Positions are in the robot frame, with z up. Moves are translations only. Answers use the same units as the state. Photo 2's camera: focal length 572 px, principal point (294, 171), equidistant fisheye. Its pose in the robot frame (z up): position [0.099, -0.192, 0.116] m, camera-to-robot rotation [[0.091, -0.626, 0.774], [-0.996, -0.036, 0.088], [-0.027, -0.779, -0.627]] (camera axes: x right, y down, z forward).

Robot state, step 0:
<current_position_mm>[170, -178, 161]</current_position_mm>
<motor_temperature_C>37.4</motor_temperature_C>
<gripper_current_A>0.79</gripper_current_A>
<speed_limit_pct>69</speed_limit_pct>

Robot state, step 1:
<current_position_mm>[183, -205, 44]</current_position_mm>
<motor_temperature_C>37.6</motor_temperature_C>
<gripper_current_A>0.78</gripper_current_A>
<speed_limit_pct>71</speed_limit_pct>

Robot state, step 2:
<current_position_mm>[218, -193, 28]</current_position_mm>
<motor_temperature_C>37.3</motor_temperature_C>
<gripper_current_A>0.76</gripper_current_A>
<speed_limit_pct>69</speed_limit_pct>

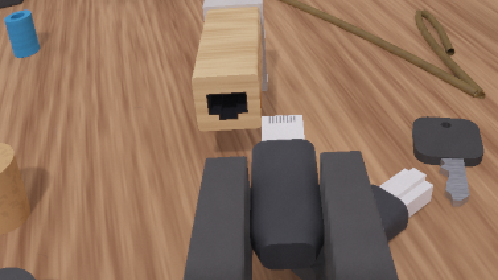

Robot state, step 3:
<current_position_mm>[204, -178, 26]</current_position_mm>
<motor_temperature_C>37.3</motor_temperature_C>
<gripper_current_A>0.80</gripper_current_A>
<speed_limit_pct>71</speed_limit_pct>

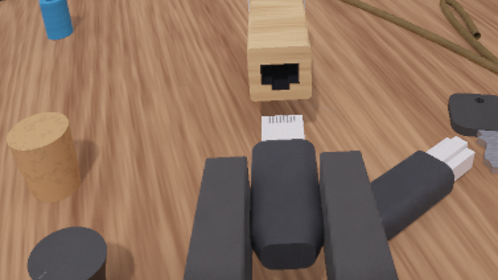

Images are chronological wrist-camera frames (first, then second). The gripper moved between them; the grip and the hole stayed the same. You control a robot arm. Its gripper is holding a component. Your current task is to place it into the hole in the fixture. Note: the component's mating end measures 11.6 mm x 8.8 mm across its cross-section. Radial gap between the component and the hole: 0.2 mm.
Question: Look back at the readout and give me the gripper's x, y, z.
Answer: [204, -178, 26]
